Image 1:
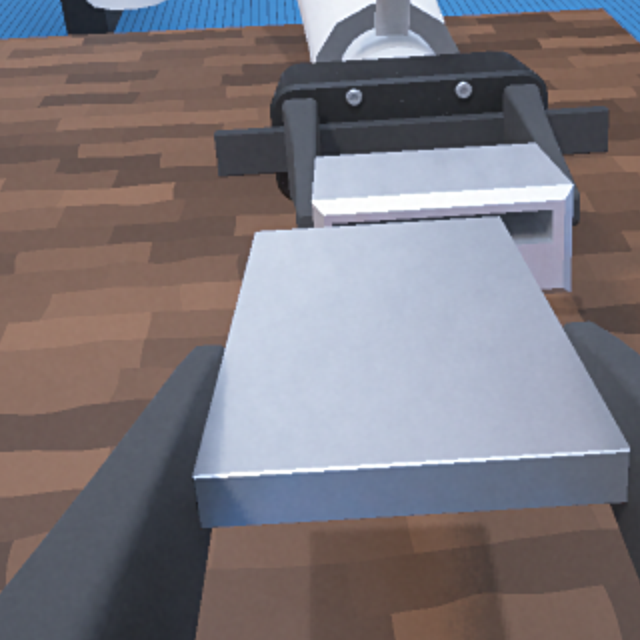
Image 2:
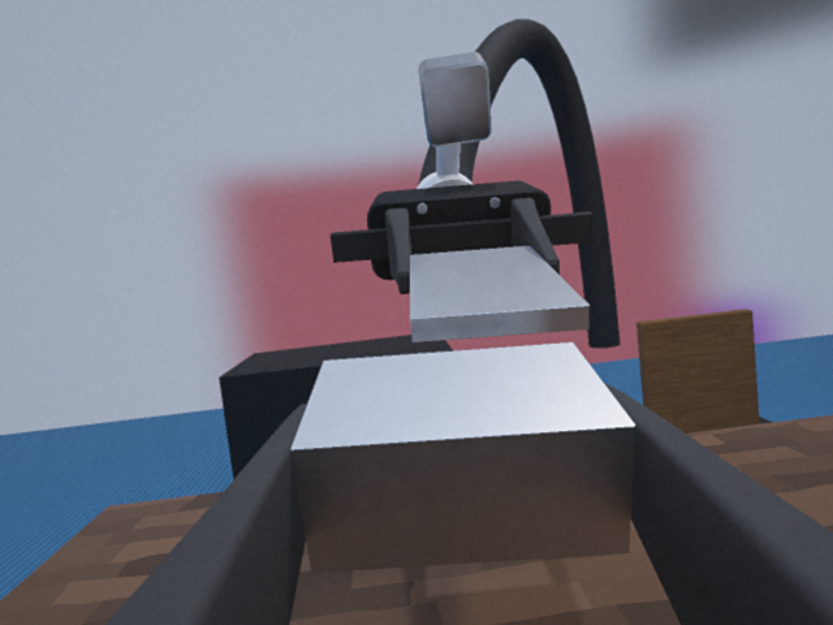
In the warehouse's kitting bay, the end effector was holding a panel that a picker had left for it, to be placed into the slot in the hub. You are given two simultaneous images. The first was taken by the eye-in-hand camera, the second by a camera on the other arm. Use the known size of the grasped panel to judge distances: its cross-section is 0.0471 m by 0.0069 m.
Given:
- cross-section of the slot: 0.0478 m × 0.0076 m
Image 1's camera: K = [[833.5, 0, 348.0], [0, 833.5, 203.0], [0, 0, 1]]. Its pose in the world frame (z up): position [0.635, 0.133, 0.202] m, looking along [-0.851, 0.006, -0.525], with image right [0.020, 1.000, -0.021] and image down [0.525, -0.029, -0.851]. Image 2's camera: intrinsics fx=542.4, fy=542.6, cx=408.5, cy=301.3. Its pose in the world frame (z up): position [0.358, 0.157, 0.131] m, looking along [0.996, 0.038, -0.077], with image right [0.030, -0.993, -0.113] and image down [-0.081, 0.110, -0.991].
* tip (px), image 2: (499, 324)
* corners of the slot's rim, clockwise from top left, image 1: (332, 223), (553, 209), (552, 242), (334, 256)
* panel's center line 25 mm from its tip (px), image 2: (487, 296)
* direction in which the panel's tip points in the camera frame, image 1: [-0.02, -0.32, 0.95]
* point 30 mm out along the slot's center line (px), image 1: (463, 290)
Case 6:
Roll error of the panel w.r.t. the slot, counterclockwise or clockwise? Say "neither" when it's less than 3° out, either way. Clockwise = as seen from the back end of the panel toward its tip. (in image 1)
neither
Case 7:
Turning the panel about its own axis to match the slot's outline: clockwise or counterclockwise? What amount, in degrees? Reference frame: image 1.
0°
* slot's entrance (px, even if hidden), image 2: (450, 380)
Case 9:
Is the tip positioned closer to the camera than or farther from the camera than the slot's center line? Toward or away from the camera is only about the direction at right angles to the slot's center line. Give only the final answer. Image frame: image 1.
closer
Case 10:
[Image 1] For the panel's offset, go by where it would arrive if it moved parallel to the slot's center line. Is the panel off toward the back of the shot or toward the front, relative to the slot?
Toward the front
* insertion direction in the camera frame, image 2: [0.00, 0.30, -0.95]
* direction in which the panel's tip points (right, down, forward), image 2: [0.00, 0.30, -0.95]
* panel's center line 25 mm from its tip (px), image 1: (385, 294)
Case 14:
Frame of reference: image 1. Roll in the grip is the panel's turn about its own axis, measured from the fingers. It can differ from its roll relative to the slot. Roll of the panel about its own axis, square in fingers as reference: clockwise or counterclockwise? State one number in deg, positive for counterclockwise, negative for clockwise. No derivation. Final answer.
0
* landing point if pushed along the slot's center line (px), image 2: (511, 351)
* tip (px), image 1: (378, 240)
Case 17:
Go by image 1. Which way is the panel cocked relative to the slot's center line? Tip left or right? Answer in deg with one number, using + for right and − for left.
0
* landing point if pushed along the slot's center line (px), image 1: (374, 210)
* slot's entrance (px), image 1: (443, 233)
